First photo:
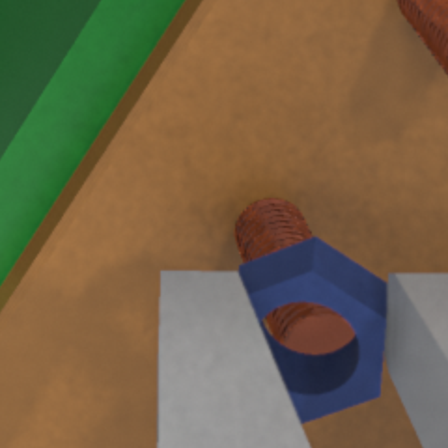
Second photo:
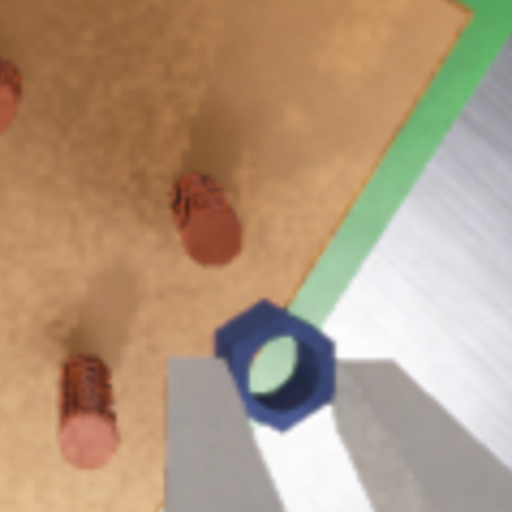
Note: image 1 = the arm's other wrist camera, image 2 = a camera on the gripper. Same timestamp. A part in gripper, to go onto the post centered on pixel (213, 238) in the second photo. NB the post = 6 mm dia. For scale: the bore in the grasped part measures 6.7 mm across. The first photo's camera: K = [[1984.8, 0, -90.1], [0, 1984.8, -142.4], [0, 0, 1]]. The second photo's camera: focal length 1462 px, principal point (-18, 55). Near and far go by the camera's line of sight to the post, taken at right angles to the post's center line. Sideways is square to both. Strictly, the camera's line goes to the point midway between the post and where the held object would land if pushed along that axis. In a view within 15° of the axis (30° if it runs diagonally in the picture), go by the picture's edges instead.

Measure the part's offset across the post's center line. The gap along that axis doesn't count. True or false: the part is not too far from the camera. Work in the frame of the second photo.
False

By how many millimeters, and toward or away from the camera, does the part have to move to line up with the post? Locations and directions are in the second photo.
9.2 mm toward the camera.

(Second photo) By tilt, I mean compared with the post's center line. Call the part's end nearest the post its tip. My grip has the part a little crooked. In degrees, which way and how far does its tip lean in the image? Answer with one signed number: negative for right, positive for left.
14°
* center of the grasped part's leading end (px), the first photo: (310, 309)
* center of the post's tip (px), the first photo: (322, 350)
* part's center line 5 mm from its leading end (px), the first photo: (306, 347)
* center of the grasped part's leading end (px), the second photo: (261, 356)
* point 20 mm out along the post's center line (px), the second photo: (238, 295)
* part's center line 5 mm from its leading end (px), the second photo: (284, 374)
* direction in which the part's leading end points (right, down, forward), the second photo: [-0.21, -0.10, 0.97]
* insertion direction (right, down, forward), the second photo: [0.06, -0.11, 0.99]
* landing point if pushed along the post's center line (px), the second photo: (248, 326)
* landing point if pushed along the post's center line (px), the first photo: (281, 243)
